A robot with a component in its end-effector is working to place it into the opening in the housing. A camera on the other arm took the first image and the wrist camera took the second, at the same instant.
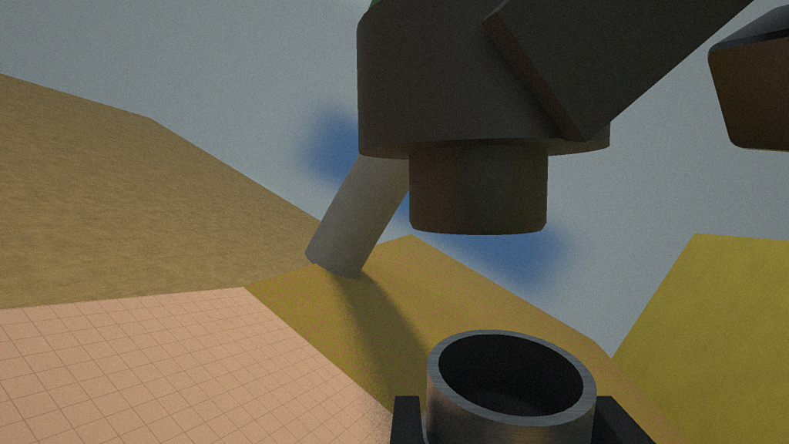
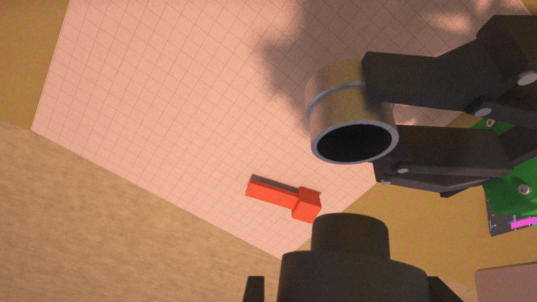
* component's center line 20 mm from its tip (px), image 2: (348, 288)
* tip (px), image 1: (475, 227)

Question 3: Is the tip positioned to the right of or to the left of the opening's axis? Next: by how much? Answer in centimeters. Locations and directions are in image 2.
left, 0.51 cm

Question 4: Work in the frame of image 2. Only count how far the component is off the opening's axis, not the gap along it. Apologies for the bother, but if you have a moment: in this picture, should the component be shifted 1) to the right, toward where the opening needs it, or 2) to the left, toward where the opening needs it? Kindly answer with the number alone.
1

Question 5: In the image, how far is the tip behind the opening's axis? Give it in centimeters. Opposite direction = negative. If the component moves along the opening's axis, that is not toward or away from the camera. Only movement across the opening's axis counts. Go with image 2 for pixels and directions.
0.55

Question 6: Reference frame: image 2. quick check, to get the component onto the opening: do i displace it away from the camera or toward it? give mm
toward the camera, 5.5 mm
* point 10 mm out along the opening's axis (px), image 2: (356, 168)
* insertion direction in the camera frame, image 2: [0.03, -0.86, 0.51]
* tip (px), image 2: (348, 224)

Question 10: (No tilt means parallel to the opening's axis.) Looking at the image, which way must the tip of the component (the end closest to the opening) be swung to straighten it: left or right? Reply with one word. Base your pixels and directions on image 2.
left

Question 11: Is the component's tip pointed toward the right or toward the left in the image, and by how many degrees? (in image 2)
Toward the right, 7°
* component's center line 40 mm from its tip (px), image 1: (477, 4)
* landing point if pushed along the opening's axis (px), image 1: (469, 362)
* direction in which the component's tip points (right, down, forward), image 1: [0.01, 1.00, 0.09]
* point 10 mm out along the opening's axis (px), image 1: (510, 321)
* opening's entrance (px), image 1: (507, 368)
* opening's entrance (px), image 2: (353, 145)
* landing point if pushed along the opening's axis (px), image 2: (340, 154)

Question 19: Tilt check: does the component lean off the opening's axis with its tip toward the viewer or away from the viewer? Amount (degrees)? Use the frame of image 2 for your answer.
away, 3°

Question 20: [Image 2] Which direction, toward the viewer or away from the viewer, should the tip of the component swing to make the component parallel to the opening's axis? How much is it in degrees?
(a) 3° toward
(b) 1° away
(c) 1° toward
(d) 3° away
a
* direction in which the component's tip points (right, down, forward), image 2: [0.16, -0.85, 0.51]

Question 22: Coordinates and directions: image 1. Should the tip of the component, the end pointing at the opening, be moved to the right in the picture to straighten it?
No
